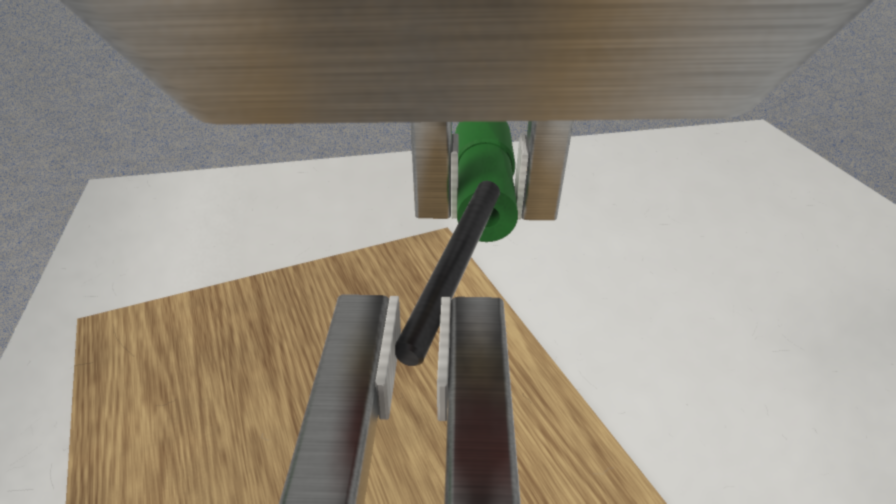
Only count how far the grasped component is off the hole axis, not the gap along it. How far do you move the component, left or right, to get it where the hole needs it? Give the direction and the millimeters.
1 mm left
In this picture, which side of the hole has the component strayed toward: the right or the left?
It has strayed toward the right.
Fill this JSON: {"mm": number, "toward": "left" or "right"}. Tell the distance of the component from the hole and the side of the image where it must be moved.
{"mm": 1, "toward": "left"}
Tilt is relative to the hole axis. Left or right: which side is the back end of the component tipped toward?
Left
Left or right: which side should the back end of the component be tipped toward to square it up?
Right
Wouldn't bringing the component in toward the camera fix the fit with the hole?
No
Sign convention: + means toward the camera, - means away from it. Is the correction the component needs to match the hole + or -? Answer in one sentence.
The correction is -.
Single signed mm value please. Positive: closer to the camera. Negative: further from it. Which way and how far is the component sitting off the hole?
10
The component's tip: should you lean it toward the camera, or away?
away
